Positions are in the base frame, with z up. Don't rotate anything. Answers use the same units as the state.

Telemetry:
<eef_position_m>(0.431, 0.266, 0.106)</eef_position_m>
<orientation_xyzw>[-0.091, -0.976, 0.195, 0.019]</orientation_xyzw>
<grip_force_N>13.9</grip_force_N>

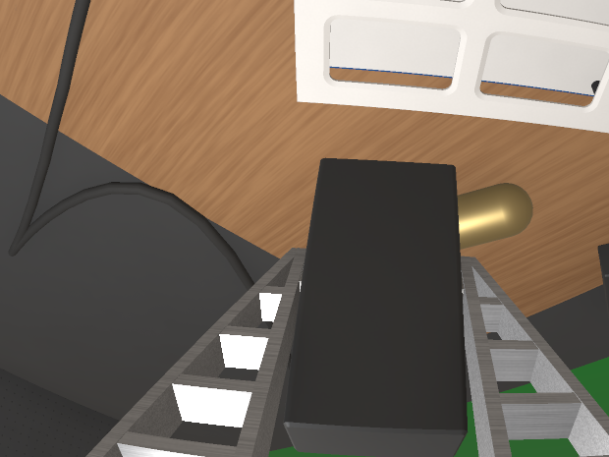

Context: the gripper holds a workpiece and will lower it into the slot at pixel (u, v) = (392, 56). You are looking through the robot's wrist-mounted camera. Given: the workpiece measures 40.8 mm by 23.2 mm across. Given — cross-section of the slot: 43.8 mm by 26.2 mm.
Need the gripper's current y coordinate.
0.266 m

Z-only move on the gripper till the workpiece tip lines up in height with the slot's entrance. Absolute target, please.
(0.431, 0.266, 0.064)

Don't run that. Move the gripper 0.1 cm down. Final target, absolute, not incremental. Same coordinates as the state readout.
(0.431, 0.266, 0.105)
